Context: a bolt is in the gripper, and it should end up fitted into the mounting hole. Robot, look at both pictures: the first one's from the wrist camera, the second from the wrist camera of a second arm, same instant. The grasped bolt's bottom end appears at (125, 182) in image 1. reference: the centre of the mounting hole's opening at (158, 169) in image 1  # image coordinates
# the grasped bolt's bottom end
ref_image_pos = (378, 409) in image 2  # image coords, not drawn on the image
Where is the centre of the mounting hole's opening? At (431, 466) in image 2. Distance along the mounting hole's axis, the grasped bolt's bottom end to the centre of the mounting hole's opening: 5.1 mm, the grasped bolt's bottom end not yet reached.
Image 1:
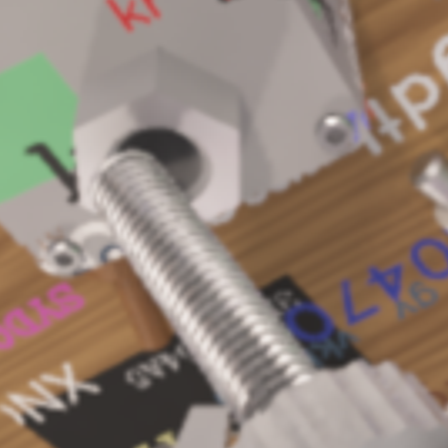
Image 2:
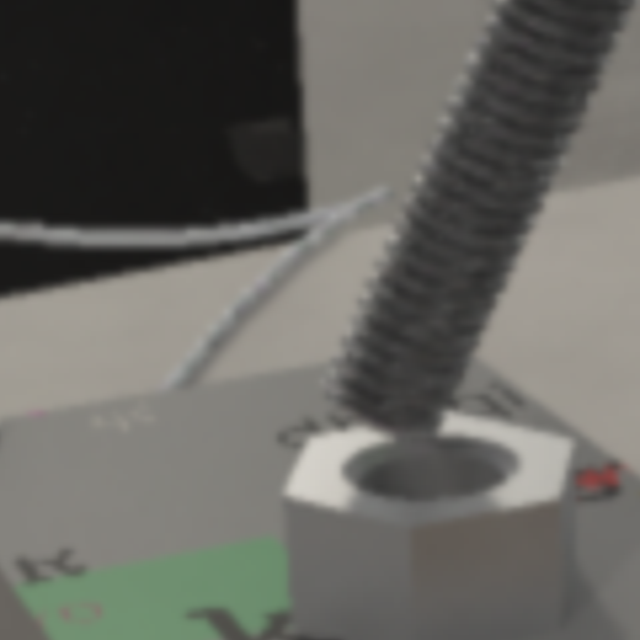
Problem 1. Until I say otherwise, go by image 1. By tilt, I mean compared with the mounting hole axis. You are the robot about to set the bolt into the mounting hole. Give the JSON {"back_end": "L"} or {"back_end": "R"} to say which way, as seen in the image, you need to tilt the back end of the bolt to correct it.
{"back_end": "L"}
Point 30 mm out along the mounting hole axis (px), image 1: (149, 299)
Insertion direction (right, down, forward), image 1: [-0.08, -0.65, 0.76]
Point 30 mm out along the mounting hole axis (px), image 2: (416, 148)
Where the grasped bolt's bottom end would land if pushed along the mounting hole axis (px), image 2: (381, 461)
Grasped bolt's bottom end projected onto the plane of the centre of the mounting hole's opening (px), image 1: (127, 163)
